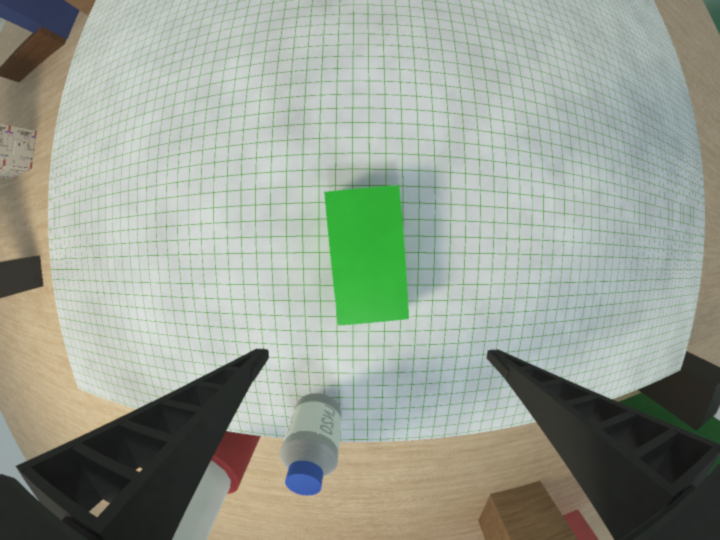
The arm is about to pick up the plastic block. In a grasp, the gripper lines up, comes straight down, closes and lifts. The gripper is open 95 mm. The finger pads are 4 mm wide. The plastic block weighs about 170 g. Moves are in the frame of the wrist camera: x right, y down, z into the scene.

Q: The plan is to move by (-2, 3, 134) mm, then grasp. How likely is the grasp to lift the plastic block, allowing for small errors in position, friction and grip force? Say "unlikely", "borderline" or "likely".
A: unlikely

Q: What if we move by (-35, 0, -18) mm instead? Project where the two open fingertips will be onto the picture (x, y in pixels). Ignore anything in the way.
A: (178, 357) and (418, 373)

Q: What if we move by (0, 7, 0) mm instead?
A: (270, 368) and (485, 368)

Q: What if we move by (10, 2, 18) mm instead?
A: (300, 347) and (489, 346)

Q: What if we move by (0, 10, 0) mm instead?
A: (270, 375) and (484, 374)
